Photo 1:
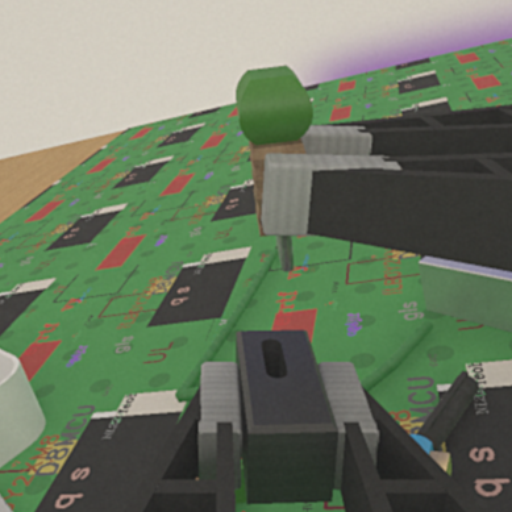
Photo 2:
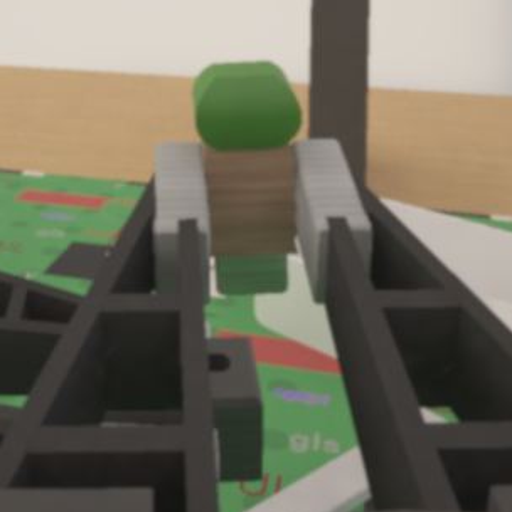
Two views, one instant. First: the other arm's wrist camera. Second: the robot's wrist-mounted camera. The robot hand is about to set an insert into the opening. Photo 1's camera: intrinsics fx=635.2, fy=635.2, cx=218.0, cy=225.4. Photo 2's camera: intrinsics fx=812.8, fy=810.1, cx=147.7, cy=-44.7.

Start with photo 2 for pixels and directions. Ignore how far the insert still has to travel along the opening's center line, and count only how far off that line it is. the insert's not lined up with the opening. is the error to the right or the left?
to the right
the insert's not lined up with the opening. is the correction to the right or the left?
to the left
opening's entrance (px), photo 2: (191, 363)
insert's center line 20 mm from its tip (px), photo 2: (248, 193)
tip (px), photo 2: (252, 290)
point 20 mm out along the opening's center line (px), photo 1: (277, 282)
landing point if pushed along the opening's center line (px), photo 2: (251, 374)
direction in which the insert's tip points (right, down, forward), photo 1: [0.12, 0.90, 0.41]
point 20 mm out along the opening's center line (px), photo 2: (190, 281)
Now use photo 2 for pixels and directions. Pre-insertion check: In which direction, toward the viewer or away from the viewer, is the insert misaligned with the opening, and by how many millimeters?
Toward the viewer, 2.3 mm
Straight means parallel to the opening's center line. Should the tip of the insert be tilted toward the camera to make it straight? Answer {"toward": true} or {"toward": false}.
{"toward": false}
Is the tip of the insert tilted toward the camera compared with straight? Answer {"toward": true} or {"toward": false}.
{"toward": true}
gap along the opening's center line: 20.2 mm
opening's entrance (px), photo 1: (273, 357)
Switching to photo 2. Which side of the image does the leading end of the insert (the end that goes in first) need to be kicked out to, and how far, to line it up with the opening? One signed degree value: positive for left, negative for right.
2°
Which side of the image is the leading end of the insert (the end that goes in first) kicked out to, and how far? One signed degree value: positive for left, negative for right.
-2°
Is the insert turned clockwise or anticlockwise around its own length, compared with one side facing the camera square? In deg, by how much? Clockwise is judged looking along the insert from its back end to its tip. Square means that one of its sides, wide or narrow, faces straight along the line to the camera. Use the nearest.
anticlockwise, 5°
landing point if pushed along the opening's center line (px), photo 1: (281, 330)
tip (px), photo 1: (285, 258)
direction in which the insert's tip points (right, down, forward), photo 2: [0.06, 0.98, 0.17]
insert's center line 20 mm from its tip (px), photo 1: (278, 180)
